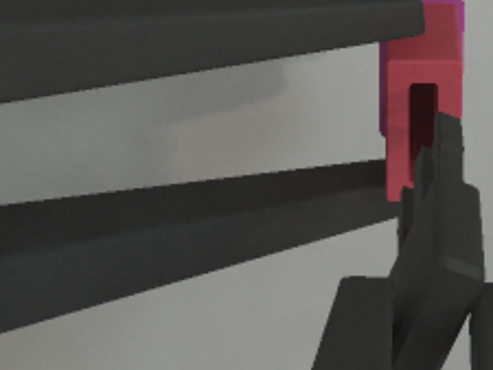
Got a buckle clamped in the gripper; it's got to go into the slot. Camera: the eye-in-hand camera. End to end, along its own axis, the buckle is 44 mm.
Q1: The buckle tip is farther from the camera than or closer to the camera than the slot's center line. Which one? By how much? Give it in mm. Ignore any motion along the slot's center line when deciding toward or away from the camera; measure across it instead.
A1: 1.6 mm closer

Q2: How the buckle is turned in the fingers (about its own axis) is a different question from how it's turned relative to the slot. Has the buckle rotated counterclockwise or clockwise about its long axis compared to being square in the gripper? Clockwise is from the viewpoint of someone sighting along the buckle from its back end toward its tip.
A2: clockwise

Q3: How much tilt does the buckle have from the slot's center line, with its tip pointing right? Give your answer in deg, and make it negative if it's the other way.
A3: 1

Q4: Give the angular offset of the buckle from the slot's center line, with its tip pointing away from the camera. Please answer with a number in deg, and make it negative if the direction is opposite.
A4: 0

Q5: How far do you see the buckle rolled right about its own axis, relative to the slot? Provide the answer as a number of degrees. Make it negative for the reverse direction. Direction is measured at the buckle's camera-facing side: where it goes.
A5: 21

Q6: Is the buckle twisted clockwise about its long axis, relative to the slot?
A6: yes
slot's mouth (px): (423, 133)
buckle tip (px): (430, 157)
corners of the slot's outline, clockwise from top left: (409, 82), (438, 82), (436, 183), (408, 183)
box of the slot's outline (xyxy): [408, 82, 438, 183]
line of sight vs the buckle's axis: 30°
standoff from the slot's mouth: 10.5 mm
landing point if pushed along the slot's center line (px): (428, 125)
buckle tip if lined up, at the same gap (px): (424, 166)
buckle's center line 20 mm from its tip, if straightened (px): (433, 229)
